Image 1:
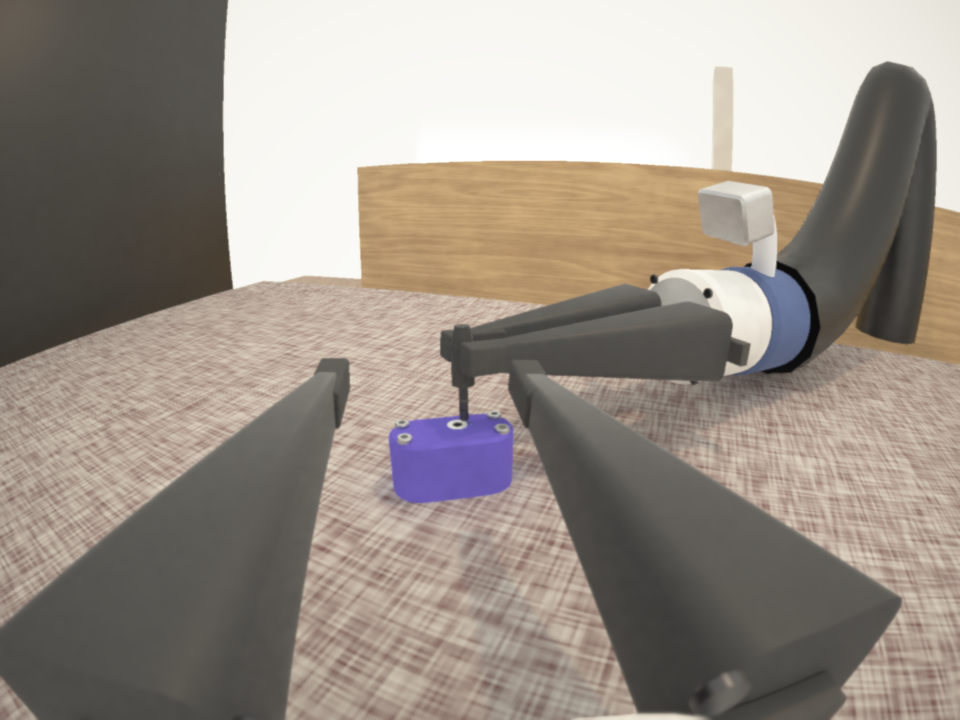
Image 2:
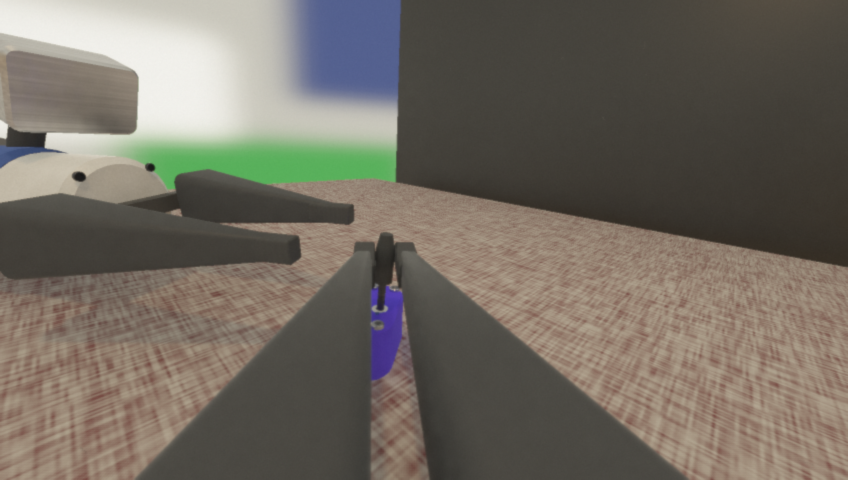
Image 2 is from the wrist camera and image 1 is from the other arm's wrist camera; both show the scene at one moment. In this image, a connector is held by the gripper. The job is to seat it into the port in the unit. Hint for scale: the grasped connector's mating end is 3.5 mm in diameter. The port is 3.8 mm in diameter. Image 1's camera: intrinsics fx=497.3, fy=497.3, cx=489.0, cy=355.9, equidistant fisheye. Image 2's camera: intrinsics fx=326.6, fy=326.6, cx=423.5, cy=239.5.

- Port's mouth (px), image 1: (457, 424)
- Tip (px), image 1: (464, 420)
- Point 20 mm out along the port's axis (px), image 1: (456, 373)
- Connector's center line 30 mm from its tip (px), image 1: (462, 341)
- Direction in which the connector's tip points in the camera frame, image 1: [0.01, 0.96, 0.28]
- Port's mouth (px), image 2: (379, 308)
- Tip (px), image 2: (380, 309)
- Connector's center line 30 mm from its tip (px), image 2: (385, 246)
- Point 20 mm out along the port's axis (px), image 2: (380, 267)
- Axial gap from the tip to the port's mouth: 1 mm
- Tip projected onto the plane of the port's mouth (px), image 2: (380, 311)
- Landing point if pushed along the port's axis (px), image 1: (464, 422)
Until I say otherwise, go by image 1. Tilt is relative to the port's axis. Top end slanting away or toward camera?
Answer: away
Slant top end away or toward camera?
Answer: toward
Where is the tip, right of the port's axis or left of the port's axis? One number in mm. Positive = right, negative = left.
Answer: +3
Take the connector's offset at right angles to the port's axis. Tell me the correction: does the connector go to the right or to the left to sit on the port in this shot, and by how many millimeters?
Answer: To the left, 3 millimeters
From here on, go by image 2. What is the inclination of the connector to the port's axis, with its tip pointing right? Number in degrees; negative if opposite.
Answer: -3
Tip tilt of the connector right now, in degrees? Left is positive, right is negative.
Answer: +3°
